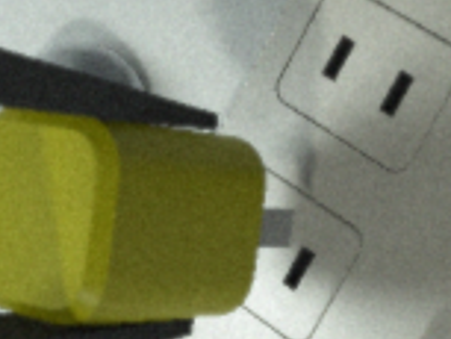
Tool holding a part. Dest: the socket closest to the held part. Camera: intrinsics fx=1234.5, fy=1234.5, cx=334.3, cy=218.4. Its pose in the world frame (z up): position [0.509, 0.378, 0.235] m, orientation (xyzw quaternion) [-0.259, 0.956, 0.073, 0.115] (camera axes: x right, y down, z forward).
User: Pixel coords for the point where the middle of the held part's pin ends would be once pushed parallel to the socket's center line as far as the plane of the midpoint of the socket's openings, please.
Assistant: (287, 224)

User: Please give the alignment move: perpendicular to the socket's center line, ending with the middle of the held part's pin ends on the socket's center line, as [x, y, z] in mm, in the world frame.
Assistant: [0.3, 5.4, -0.1]

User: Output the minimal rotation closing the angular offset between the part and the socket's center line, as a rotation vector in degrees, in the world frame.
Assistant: [4, -7, -1]

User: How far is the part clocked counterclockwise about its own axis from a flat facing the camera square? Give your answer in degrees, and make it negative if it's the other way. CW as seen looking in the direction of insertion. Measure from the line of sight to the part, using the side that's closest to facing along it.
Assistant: -6

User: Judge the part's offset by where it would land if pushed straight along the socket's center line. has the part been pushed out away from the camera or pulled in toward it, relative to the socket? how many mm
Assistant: pulled in toward the camera, 3.0 mm

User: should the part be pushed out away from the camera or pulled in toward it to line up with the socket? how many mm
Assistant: pushed out away from the camera, 3.0 mm

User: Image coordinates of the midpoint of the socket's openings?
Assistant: (271, 249)

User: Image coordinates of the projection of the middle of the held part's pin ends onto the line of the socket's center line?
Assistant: (242, 249)

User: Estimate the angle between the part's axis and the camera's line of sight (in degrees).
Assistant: 37 deg

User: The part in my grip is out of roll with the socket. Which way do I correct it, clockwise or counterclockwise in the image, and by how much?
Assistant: Clockwise, by 23°.

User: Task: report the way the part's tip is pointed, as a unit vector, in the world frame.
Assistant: [-0.32, -0.07, -0.94]

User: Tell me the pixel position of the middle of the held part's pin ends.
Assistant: (259, 223)

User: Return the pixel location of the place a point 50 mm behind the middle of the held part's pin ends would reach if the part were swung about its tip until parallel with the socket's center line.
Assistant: (78, 215)

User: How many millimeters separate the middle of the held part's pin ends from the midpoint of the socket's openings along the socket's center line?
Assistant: 10.3 mm

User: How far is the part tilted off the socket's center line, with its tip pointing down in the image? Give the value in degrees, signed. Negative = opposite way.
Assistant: 0

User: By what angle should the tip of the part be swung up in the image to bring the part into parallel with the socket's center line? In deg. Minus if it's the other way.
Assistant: 0

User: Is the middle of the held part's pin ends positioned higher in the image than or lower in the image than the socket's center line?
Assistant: higher

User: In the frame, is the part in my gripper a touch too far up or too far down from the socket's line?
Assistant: up

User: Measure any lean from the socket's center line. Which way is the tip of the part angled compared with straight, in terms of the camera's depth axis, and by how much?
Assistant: Toward the camera, 9°

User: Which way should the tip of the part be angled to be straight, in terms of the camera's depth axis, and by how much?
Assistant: Away from the camera, 9°

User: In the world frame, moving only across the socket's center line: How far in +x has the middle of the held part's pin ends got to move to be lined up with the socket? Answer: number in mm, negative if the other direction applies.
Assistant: 0.3
